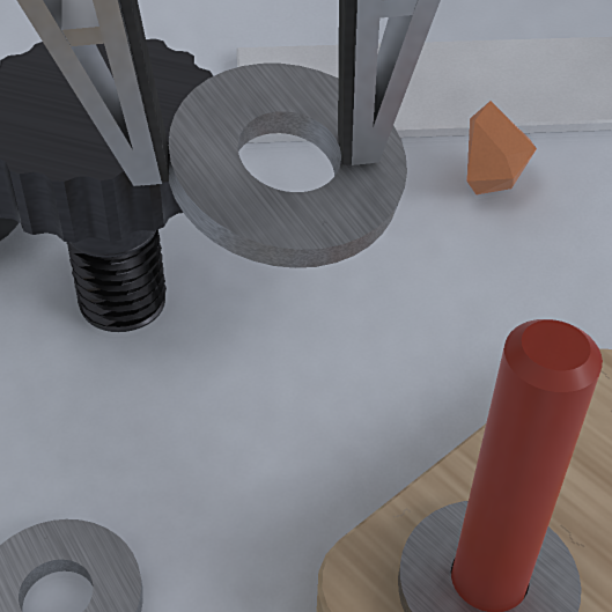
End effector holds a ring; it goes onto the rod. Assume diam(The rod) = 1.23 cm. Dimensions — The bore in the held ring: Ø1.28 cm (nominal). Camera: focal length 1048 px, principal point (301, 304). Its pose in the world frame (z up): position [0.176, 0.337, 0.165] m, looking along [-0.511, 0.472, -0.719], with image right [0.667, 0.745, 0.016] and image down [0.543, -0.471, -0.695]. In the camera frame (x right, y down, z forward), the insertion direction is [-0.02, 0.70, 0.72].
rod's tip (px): (555, 344)
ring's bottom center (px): (284, 172)
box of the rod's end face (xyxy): [521, 319, 590, 370]
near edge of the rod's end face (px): (555, 370)
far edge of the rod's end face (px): (555, 320)
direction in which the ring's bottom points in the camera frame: [-0.17, 0.53, 0.83]
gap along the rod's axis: 14 mm
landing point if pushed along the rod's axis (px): (284, 253)
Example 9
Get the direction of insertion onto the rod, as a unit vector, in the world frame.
[0.00, 0.00, -1.00]
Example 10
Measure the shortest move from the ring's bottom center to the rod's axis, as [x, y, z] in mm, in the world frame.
[34.7, 14.6, 0.0]
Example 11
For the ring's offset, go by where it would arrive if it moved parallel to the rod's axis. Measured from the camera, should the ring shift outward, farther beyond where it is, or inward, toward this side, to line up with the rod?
Inward
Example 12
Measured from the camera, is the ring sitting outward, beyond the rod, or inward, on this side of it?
Outward
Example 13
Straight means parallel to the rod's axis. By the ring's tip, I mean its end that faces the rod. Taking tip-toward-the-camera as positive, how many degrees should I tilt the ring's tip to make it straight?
10 degrees
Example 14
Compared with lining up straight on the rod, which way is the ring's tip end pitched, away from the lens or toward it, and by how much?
Away from the lens, 10°
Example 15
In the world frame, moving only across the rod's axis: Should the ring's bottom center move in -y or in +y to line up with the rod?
+y
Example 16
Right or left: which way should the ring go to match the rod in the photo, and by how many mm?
Right, 36 mm
